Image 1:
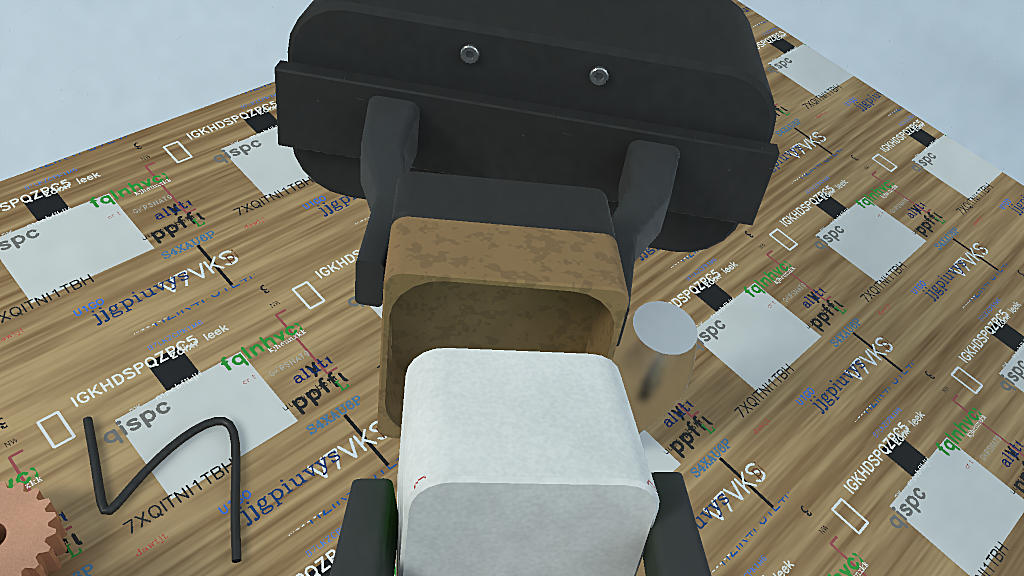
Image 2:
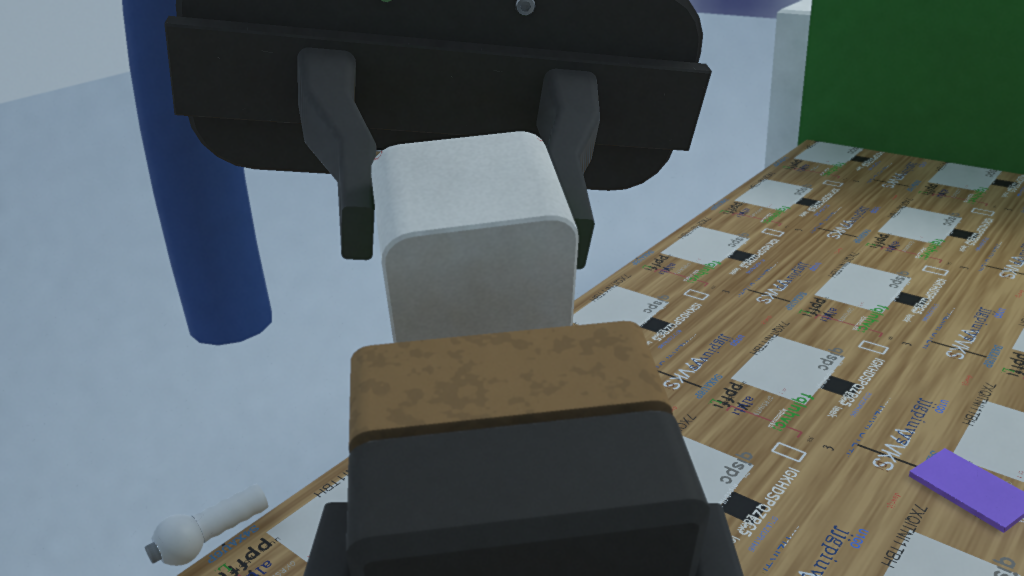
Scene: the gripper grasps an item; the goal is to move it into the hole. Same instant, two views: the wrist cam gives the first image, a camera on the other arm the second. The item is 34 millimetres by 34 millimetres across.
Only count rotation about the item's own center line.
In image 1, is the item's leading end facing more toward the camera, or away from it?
Away
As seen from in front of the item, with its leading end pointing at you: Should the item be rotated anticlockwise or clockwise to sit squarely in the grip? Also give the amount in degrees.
Clockwise, 9°
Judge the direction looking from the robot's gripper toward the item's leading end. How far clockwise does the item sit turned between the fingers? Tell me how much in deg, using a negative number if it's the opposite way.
9
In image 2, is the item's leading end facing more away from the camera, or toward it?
Toward
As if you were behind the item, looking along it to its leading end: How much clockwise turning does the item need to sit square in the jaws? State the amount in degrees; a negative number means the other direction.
-9
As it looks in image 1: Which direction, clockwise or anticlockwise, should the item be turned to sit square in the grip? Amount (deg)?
Anticlockwise, 9°
